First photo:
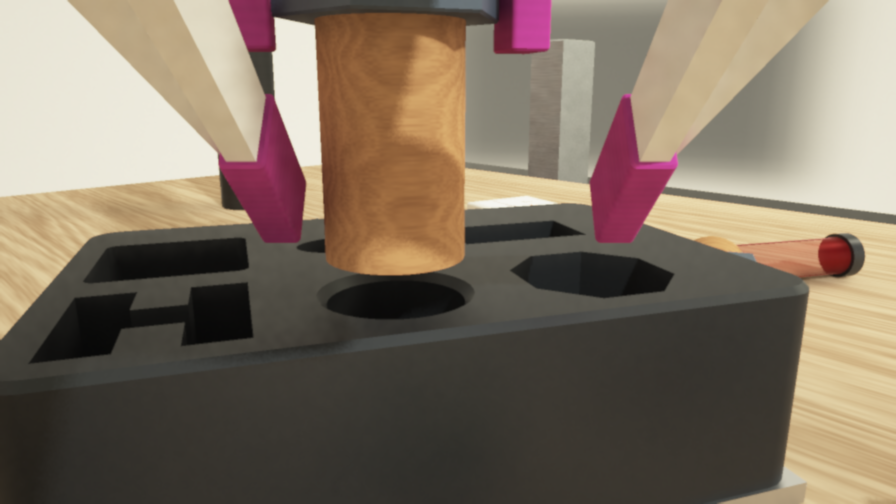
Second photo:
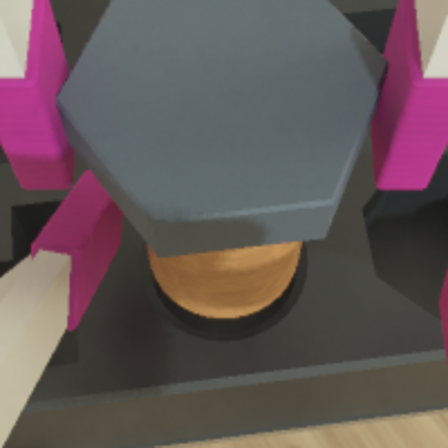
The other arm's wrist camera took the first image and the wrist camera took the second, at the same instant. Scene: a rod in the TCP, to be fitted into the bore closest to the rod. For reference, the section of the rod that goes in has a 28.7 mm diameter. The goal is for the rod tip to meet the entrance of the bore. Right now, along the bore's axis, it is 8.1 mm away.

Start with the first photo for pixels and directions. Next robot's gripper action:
It's lined up and straight, so push it straight in.
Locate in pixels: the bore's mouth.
[396, 291]
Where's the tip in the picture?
[395, 255]
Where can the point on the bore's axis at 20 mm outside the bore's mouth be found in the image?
[394, 199]
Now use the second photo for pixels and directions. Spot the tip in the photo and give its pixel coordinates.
[223, 245]
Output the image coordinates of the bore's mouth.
[223, 259]
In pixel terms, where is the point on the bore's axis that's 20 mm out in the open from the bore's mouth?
[223, 219]
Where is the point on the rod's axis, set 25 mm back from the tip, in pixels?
[223, 189]
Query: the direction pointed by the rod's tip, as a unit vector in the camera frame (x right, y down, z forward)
[0.00, 0.42, 0.91]
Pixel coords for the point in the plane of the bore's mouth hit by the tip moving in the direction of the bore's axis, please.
[223, 260]
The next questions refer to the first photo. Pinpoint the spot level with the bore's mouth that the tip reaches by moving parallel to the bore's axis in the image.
[396, 292]
